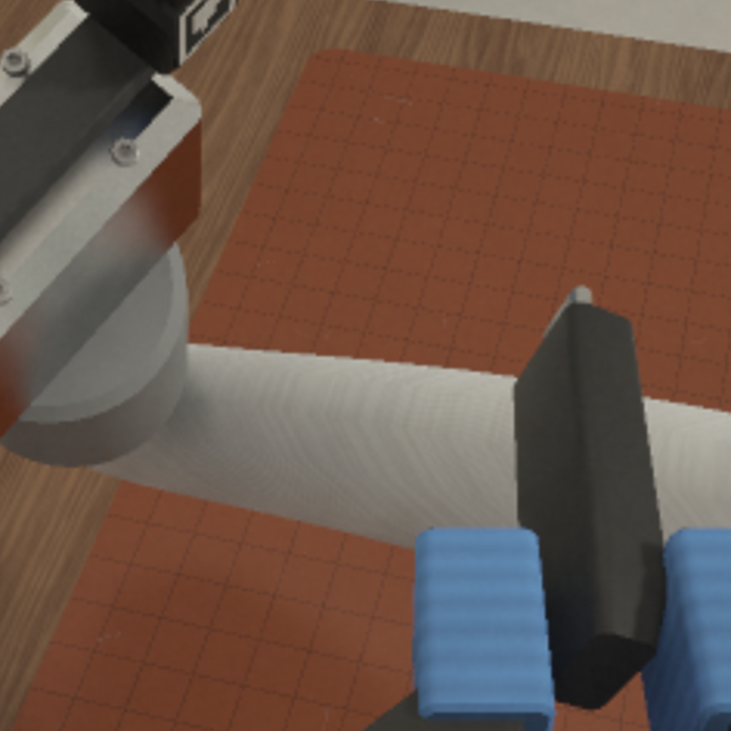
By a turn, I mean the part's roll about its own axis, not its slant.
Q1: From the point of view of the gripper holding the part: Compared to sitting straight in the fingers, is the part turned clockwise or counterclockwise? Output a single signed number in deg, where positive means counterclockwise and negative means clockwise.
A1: -23
